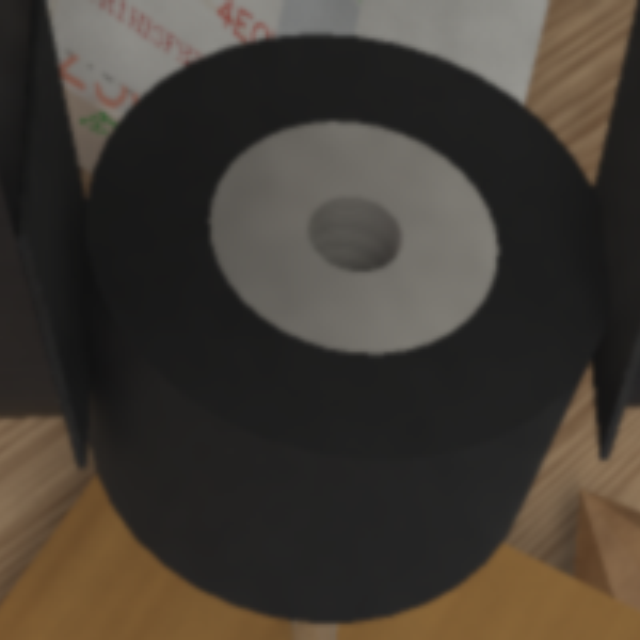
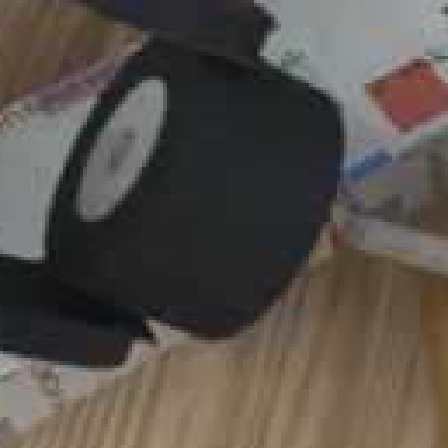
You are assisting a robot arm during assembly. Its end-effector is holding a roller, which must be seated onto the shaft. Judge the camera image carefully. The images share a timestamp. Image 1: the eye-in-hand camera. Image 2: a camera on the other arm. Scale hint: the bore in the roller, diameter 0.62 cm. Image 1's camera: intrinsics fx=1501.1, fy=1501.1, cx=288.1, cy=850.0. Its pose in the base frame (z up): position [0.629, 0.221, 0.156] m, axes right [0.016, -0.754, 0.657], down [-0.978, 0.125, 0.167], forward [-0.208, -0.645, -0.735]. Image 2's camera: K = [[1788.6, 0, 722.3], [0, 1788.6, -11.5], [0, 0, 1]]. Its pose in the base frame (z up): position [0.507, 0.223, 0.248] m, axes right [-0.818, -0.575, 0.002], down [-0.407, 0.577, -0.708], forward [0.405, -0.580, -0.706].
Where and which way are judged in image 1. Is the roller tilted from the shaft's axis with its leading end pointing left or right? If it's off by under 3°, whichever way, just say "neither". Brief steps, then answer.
Leading end at (311, 432)
20 mm back along its center line: (352, 245)
If it were straight, that would be at (310, 251)
The difference has a component of 41.7 px right
At about 15.32 px/mm, that's 41.7 / 15.32 = 2.7 mm
Its rear end leans asin(2.7 / 20) = 8° that way, so its leading end points left
Answer: Left
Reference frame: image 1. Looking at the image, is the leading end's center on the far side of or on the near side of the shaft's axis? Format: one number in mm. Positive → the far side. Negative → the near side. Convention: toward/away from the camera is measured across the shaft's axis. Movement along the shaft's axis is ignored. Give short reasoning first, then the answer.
Image 1: leading end at (311, 432), shaft at (314, 498)
Image 2: leading end at (267, 214), shaft at (356, 231)
Let g be the gap along the axis, d the offset away from image 1's camera, and s the offset to the right in image 1
s ≈ -0.2 mm
In image 1 it looks 5.0 mm out along the axis: 0.53 g + 0.85 d = 5.0
In image 2 it looks 11.5 mm out along the axis: 0.89 g + 0.43 d - 0.12 s = 11.5
Solving: g = 14.4 mm, d = -3.1 mm
Answer: -3.1
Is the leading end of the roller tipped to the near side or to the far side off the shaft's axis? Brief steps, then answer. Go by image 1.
If it were straight, the roller would be seen about 35° from end-on
It's seen about 37° from end-on
Its rear end leans 37 - 35 = 2° to the far side, so its leading end points to the near side
Answer: Near side
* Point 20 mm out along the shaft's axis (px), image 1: (313, 352)
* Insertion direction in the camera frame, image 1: [0.02, 0.33, 0.95]
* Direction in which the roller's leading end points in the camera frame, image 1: [-0.12, 0.35, 0.93]
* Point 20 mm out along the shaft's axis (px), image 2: (220, 193)
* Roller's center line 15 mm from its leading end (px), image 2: (165, 169)
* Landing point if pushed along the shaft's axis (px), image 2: (364, 241)
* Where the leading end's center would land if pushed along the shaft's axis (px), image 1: (312, 529)
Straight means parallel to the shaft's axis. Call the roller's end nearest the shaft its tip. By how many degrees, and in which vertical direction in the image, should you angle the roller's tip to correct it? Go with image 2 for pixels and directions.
8° up
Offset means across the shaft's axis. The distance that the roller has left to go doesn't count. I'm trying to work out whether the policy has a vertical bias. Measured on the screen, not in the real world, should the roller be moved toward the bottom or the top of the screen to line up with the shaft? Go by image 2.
Top
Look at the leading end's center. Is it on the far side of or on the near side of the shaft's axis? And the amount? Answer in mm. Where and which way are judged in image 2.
2.9 mm to the near side
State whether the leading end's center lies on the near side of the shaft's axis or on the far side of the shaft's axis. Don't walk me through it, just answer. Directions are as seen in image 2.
Near side
